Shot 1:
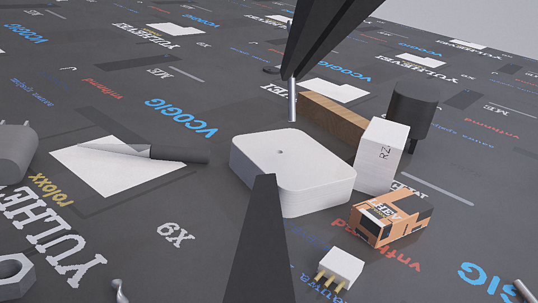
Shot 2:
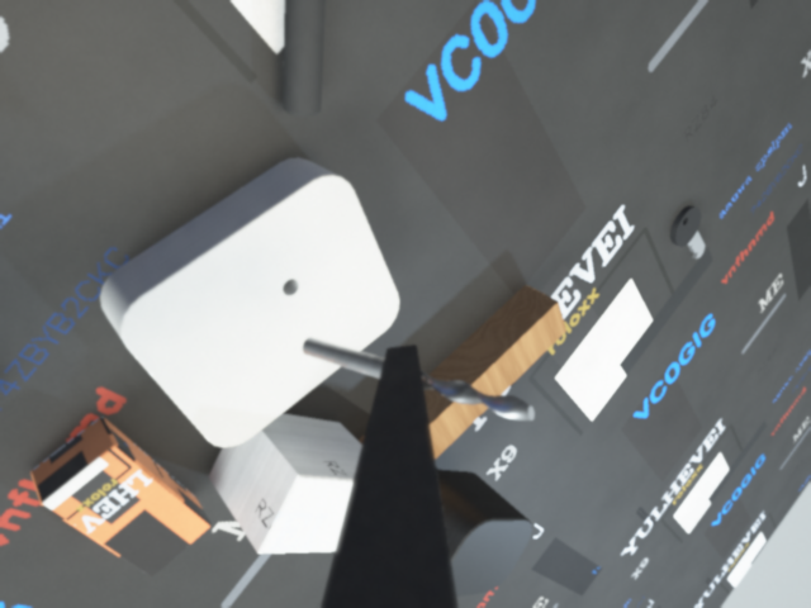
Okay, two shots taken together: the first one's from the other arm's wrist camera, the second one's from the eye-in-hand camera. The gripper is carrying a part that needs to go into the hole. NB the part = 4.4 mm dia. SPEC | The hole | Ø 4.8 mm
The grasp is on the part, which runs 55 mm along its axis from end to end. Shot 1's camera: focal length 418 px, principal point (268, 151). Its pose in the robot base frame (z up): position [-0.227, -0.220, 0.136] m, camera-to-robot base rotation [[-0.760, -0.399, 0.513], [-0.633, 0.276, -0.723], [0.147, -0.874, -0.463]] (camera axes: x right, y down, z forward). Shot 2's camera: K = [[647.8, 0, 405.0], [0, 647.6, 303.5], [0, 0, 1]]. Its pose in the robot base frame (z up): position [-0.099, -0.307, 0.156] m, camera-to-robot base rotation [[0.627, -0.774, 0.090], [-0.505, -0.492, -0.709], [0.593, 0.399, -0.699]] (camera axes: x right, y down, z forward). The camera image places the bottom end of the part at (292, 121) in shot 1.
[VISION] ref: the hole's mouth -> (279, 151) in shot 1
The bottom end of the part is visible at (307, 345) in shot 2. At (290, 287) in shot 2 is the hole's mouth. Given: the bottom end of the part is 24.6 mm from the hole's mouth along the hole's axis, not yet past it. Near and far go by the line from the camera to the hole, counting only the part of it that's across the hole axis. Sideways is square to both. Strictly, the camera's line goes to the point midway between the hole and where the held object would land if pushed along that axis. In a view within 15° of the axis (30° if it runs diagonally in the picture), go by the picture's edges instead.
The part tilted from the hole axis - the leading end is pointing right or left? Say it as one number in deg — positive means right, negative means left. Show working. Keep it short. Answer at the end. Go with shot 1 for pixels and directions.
Leading end at (292, 121)
50 mm back along its center line: (290, 30)
If it were straight, that would be at (308, 33)
The difference has a component of 18.7 px left
At about 1.88 px/mm, that's 18.7 / 1.88 = 9.9 mm
Its rear end leans asin(9.9 / 50) = 11° that way, so its leading end points right
=> +11
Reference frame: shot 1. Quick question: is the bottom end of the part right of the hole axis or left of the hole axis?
Right
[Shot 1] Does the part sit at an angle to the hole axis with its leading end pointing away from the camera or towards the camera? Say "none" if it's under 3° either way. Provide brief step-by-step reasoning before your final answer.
If it were straight, the part would be seen about 67° from end-on
It's seen about 84° from end-on
Its rear end leans 84 - 67 = 17° away from the camera, so its leading end points towards the camera
=> Towards
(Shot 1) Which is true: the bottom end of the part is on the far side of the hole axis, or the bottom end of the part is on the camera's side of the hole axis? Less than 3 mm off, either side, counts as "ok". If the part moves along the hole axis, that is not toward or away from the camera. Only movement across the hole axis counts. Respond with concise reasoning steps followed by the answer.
Shot 1: leading end at (292, 121), hole at (279, 151)
Shot 2: leading end at (307, 345), hole at (290, 287)
Let g be the gap along the axis, d the offset away from shot 1's camera, and s the offset to the right in shot 1
s ≈ 4.3 mm
In shot 1 it looks 18.2 mm out along the axis: 0.89 g + 0.46 d = 18.2
In shot 2 it looks 7.9 mm across the axis (down is positive): -0.55 d + 0.84 s = 7.9
Solving: g = 24.5 mm, d = -7.8 mm
=> Camera's side
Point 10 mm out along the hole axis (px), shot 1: (281, 137)
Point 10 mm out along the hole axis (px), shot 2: (309, 302)
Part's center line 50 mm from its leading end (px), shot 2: (505, 405)
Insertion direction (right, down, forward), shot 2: [-0.59, -0.40, 0.70]
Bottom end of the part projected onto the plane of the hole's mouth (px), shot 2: (260, 302)
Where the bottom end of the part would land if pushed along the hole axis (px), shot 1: (284, 158)
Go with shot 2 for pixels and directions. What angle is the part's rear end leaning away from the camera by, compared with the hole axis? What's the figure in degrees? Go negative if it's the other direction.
+7
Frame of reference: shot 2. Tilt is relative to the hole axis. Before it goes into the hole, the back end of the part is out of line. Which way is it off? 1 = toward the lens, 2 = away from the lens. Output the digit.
2
